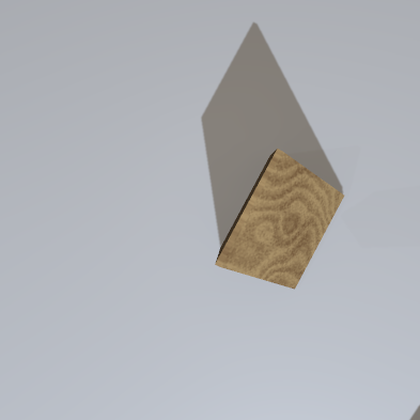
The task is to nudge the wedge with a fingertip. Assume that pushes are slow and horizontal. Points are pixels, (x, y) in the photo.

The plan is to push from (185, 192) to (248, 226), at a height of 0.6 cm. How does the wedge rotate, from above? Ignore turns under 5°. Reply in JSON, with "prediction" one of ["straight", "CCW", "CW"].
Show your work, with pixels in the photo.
In the photo, it goes mostly right.
The center of mass is at (273, 218).
The push's line passes below the center of mass.
Pushing right, below the center of mass, turns it counterclockwise.
Answer: {"prediction": "CCW"}
